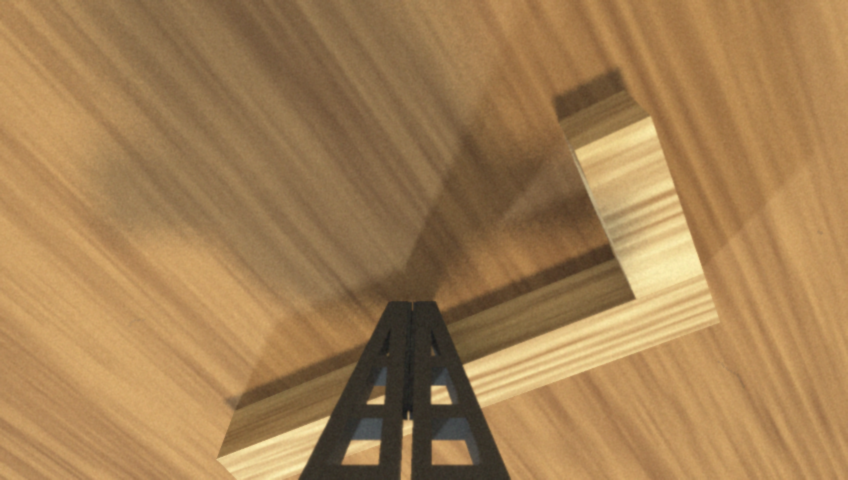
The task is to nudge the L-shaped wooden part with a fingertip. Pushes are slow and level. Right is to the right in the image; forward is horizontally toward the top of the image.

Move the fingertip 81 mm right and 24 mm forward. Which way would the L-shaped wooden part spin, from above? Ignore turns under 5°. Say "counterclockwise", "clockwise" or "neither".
clockwise

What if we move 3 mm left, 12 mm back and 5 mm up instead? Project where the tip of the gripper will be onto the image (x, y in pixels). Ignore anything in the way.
(402, 358)

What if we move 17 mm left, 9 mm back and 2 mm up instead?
(343, 341)
